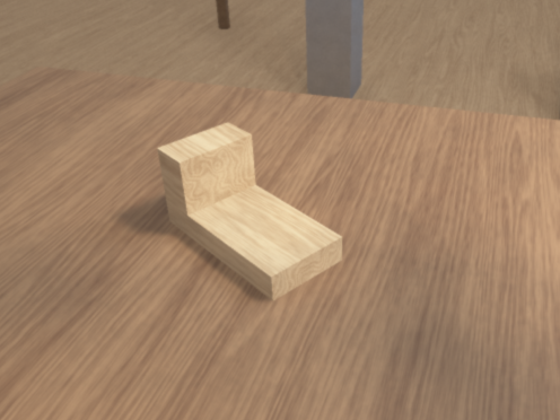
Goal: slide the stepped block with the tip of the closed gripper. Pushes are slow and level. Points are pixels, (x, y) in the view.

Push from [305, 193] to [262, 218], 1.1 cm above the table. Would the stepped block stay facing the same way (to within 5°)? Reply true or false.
false
